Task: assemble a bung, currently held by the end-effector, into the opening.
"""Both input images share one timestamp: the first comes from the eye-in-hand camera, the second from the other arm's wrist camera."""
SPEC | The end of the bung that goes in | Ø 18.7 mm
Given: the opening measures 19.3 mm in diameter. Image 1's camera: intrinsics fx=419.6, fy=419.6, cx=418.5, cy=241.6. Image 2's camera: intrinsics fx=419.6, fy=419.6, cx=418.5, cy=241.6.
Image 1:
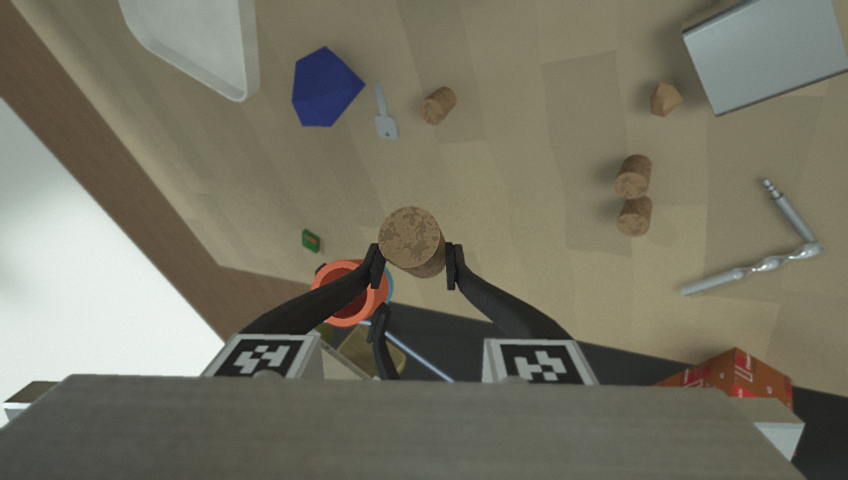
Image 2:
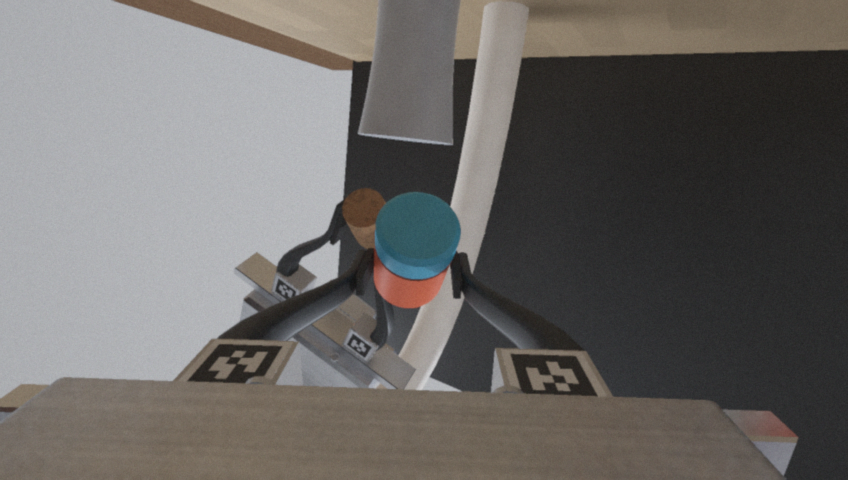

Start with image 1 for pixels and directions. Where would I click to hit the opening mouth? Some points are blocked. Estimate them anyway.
(342, 293)
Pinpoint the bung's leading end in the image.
(425, 255)
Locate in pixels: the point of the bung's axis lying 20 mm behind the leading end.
(411, 240)
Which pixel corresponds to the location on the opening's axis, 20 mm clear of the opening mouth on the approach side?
(323, 298)
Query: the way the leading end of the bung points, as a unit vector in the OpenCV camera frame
[0.23, 0.26, 0.94]
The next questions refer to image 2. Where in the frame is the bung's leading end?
(363, 207)
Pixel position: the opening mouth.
(408, 275)
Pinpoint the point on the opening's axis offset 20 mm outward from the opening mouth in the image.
(404, 295)
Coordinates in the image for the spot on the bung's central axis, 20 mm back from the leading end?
(374, 226)
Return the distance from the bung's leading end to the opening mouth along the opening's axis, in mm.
2 mm
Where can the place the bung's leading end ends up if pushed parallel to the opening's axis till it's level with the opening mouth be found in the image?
(363, 204)
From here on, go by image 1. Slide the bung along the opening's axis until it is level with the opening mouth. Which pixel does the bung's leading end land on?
(426, 255)
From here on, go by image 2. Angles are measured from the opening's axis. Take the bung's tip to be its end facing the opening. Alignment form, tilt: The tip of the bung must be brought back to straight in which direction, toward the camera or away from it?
The tip must be brought back 9° away from the camera.
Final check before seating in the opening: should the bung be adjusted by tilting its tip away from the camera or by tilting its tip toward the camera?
It should be adjusted by tilting its tip 9° away from the camera.
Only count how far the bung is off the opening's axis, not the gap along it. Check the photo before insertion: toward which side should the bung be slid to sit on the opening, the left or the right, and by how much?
The right, 19 mm
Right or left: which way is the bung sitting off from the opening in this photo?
left
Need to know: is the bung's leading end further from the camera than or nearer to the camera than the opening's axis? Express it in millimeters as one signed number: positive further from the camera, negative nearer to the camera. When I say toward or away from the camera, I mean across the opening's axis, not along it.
29
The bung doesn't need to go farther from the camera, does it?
No, it doesn't.
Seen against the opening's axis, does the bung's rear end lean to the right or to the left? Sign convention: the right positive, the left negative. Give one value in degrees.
12
